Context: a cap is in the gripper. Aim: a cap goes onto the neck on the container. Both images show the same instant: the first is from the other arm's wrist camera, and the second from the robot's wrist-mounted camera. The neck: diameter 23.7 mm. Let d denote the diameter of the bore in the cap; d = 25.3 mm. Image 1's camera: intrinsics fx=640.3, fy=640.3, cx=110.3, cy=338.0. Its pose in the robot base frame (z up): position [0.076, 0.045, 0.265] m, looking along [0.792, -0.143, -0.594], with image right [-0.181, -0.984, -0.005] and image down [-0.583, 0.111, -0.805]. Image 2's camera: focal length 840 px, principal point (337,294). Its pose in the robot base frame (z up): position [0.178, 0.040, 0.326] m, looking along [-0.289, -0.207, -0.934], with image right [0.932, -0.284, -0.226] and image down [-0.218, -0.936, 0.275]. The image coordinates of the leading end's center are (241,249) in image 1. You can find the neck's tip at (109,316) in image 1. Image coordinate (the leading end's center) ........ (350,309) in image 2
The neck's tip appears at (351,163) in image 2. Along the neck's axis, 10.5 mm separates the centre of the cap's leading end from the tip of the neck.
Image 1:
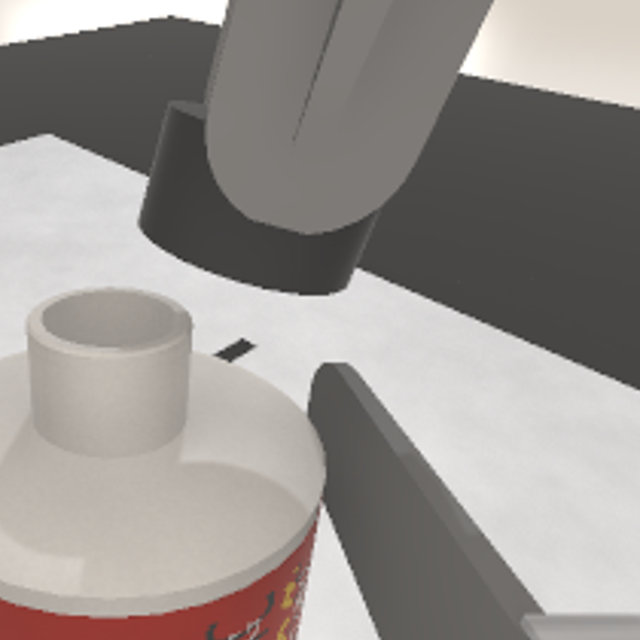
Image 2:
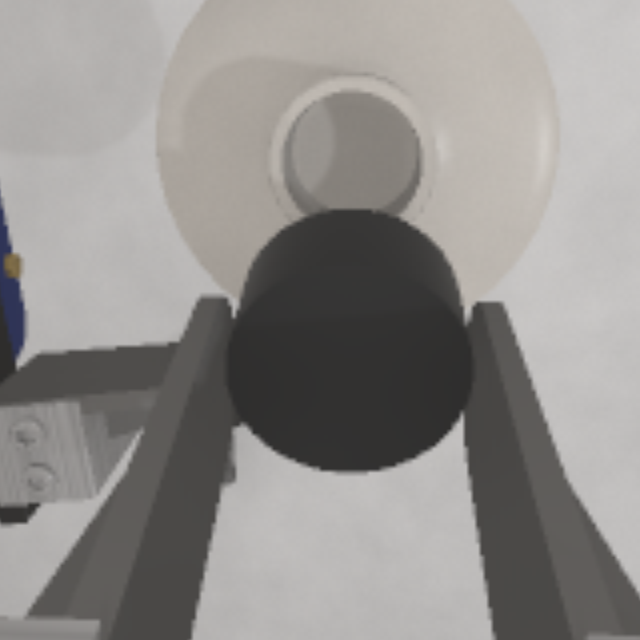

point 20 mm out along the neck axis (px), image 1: (109,174)
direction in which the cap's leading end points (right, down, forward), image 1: [-0.23, 0.87, 0.43]
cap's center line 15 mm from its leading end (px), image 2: (349,373)
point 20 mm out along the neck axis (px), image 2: (346,184)
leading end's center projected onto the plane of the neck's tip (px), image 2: (353,288)
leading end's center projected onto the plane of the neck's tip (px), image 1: (234,321)

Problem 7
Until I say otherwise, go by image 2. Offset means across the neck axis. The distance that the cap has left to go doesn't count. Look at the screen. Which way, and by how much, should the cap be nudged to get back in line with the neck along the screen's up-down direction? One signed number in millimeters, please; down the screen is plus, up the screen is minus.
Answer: -18 mm

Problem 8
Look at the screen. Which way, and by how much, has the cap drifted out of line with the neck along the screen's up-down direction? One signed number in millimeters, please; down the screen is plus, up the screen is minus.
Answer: +18 mm

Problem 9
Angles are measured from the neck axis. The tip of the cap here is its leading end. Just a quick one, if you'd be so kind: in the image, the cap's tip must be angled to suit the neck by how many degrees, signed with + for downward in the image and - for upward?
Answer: +13°

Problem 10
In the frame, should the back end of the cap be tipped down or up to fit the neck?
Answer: up

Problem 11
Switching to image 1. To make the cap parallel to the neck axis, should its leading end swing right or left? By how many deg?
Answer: right, 13 degrees

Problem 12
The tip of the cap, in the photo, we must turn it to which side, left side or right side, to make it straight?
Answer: right

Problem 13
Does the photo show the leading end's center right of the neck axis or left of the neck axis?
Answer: right

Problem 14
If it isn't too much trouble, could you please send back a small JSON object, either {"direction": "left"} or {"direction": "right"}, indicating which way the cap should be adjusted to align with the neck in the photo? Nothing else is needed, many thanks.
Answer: {"direction": "left"}
